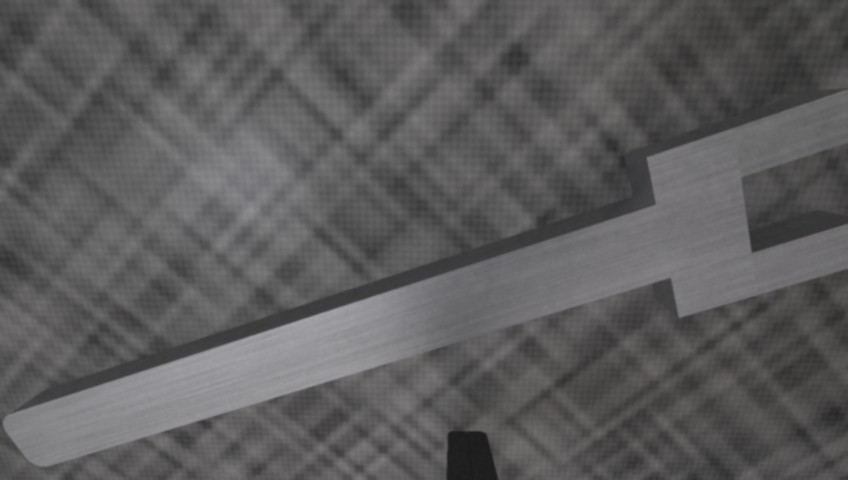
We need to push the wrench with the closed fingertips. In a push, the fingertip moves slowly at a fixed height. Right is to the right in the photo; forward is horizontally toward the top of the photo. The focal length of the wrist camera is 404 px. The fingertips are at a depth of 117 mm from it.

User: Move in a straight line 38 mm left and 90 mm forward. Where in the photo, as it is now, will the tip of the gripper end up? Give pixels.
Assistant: (312, 110)

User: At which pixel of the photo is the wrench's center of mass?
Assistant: (426, 307)

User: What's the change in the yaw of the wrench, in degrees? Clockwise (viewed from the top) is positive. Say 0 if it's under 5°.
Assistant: 22

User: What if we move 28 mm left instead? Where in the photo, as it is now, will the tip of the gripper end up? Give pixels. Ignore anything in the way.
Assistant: (371, 437)
